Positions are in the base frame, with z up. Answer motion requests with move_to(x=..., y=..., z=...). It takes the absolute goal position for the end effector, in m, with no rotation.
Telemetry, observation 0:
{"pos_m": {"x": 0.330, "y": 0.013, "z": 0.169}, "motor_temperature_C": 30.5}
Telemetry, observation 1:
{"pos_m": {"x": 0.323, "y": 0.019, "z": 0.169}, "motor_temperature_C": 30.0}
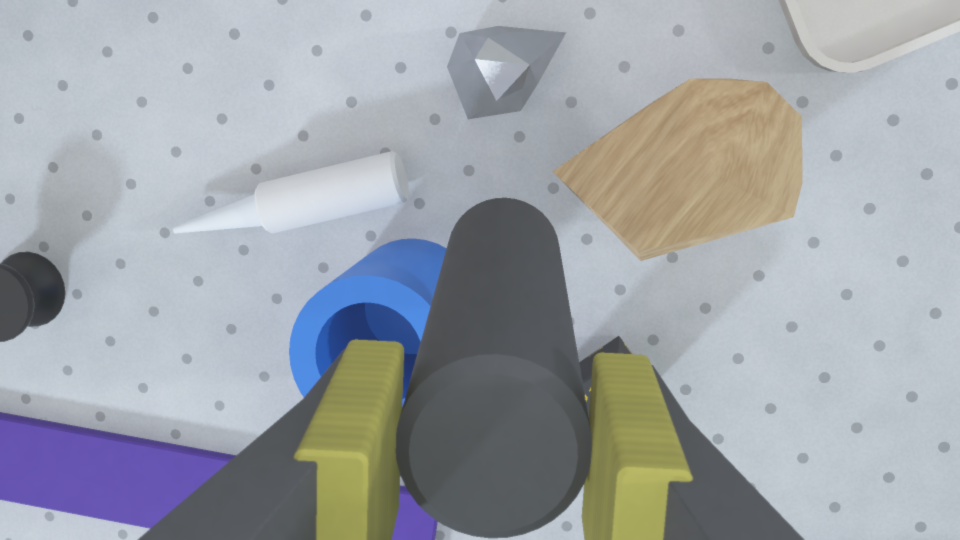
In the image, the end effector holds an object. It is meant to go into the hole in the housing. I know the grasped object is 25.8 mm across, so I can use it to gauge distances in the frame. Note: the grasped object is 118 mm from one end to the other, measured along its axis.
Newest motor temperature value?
30.0 C

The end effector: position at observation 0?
{"x": 0.330, "y": 0.013, "z": 0.169}

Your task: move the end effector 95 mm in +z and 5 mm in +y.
move_to(x=0.323, y=0.024, z=0.264)
